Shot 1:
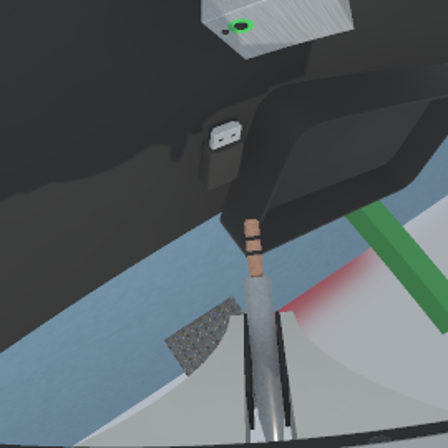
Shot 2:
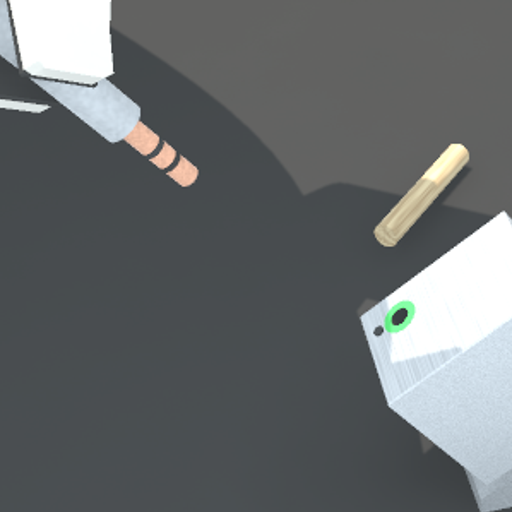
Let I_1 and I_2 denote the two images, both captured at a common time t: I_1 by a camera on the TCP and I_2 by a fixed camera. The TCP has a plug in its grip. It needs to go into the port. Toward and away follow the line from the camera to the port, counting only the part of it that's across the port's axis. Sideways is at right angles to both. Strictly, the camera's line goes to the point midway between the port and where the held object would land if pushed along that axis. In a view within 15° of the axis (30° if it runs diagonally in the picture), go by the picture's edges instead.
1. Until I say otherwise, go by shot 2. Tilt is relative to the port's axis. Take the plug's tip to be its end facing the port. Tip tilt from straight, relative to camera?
2.1° away from the camera.
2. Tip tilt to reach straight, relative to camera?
2.1° toward the camera.
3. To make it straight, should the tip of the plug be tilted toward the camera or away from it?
The tip should be tilted 2.1° toward the camera.
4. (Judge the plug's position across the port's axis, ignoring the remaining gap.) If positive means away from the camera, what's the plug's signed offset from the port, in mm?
-3.7 mm
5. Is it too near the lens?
Yes
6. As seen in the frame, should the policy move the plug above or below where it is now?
Above
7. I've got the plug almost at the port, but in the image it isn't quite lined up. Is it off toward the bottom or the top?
bottom
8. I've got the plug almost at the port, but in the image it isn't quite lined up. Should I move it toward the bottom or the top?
top
